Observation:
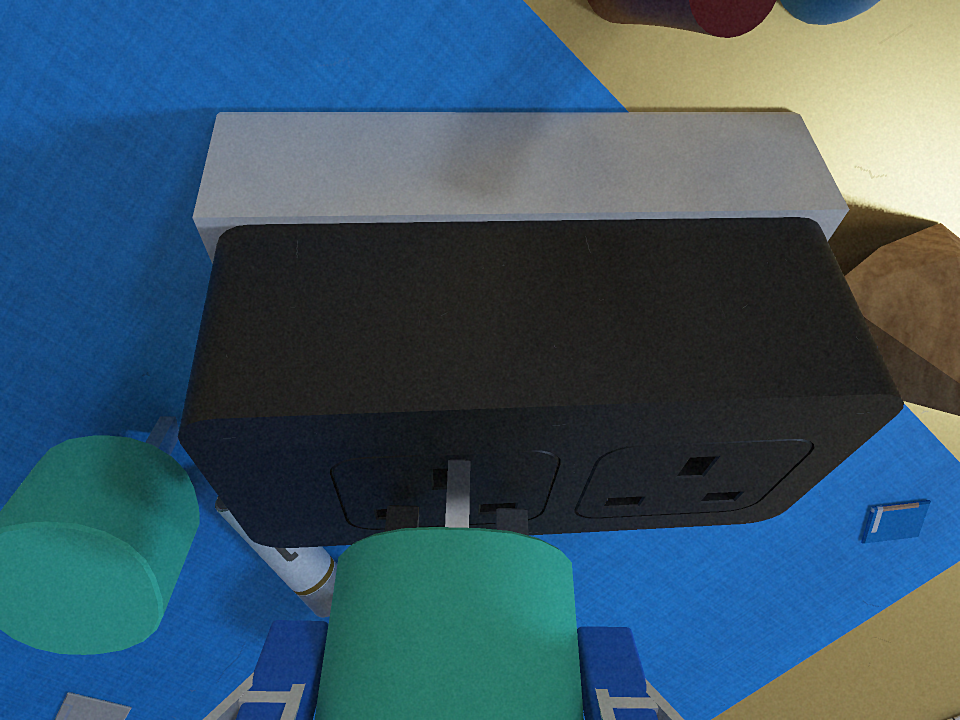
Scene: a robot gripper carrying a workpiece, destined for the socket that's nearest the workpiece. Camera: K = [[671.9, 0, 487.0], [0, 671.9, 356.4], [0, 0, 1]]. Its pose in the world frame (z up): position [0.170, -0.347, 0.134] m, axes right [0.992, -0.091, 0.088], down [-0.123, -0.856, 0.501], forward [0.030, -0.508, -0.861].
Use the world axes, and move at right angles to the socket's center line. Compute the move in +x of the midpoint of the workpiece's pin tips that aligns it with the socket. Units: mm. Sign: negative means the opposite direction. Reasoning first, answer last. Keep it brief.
Move right ≈ -2.3 mm, along [1.00, -0.08, 0.01]
Move away from the camera ≈ 5.7 mm, along [-0.07, -0.89, -0.44]
x: -2.3 × 1.0 + 5.7 × -0.07 = -2.7 mm
Final answer: -2.7
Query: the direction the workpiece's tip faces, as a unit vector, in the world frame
[0.12, 0.35, -0.93]
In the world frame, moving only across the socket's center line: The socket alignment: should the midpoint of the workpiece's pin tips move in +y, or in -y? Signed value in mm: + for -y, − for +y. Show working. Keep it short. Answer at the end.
Move right ≈ -2.3 mm, along [1.00, -0.08, 0.01]
Move away from the camera ≈ 5.7 mm, along [-0.07, -0.89, -0.44]
y: -2.3 × -0.08 + 5.7 × -0.89 = -4.9 mm
Final answer: 4.9
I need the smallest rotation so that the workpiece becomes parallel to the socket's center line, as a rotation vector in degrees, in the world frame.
[5, 4, 2]
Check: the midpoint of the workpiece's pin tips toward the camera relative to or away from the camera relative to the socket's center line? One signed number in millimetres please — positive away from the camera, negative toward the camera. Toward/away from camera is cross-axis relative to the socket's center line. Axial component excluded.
-5.7
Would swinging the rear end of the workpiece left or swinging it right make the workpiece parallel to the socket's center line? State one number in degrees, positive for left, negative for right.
-4
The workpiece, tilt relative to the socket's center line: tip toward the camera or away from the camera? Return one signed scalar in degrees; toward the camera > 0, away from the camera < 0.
-5
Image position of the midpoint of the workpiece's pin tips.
(458, 488)
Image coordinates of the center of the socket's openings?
(446, 494)
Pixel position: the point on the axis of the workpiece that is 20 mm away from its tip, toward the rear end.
(454, 591)
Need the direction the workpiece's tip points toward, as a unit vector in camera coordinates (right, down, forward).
[0.00, -0.78, 0.63]
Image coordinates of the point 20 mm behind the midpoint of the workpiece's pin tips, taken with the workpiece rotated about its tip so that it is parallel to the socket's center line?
(463, 594)
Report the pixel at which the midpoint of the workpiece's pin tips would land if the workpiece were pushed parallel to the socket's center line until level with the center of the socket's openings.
(458, 482)
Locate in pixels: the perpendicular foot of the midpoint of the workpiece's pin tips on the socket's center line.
(446, 499)
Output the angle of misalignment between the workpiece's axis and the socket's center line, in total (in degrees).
7
